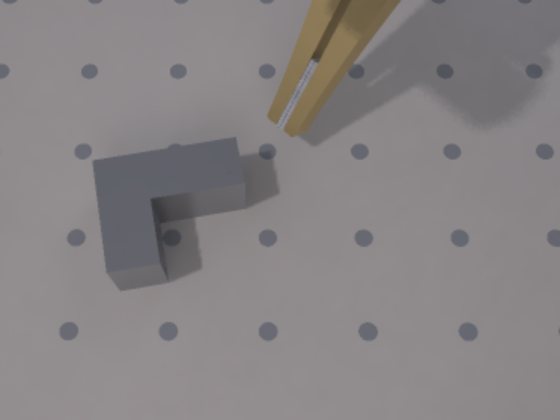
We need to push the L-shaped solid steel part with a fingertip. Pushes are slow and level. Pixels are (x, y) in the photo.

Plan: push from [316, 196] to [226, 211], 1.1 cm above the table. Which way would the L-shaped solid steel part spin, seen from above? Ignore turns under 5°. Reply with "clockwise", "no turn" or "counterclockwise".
no turn
